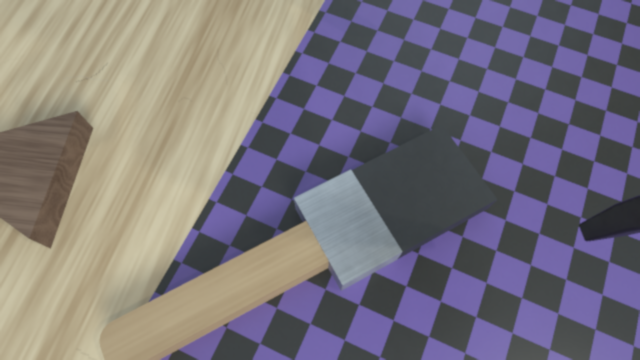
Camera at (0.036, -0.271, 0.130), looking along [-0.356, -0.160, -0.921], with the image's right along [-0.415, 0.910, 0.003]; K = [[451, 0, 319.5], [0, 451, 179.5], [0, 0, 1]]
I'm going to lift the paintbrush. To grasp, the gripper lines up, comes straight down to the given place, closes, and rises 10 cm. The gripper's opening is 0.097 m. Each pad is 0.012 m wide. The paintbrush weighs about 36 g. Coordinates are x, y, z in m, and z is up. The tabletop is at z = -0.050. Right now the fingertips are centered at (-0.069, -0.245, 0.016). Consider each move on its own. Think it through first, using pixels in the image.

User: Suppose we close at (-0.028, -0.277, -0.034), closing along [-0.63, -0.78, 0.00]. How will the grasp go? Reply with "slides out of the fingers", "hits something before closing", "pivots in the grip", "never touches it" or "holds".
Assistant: Open fingertips: (318, 105) and (441, 319)
Their height above the table: 0.016 m
Way in: clear.
Between the pads: nothing. They close 0.003 m short of it.
Answer: never touches it

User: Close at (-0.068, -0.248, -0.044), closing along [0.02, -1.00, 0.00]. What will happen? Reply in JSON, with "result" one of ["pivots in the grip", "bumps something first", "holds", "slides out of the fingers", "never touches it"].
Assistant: Open fingertips: (362, 117) and (581, 198)
Their height above the table: 0.006 m
Way in: clear.
The fingers overlap it by 0.006 m from their tips.
They meet a corner or a slope.
That's too steep for friction to hold.
Answer: {"result": "slides out of the fingers"}
